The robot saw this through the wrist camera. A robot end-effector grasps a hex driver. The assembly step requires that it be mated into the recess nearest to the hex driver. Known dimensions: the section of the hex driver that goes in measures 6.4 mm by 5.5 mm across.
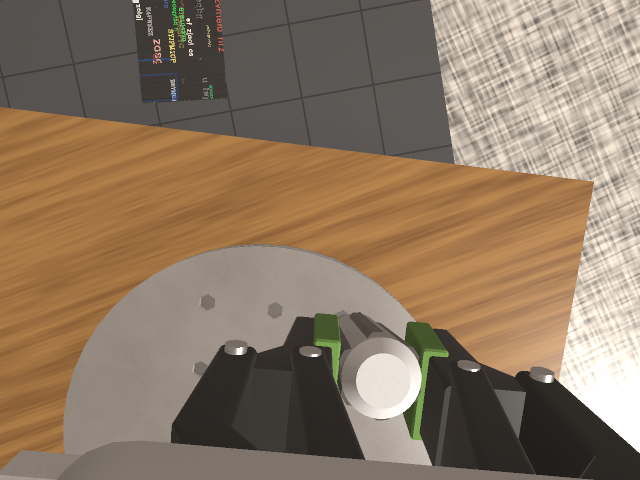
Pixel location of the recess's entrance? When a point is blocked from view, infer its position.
[341, 318]
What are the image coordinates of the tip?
[343, 320]
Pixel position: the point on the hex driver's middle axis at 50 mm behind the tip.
[352, 334]
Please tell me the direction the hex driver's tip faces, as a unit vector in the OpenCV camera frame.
[-0.02, 0.06, 1.00]
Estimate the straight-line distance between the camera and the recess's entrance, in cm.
24.3 cm
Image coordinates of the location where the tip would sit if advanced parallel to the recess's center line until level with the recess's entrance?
[342, 316]
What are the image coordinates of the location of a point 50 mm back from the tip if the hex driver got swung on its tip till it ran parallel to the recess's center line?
[349, 356]
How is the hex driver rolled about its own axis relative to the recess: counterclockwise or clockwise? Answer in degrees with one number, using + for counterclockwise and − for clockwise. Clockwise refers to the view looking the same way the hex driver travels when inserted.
1.8
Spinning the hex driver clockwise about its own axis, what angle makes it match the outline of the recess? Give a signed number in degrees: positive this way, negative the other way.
1.8
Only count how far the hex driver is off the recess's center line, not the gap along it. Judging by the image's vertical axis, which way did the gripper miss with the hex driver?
Up
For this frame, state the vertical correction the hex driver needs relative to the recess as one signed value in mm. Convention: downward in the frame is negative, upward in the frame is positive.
-1.0 mm
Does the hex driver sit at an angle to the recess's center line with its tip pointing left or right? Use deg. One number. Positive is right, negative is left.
-1.1
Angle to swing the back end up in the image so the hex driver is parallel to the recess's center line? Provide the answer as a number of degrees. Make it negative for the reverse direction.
-9.1
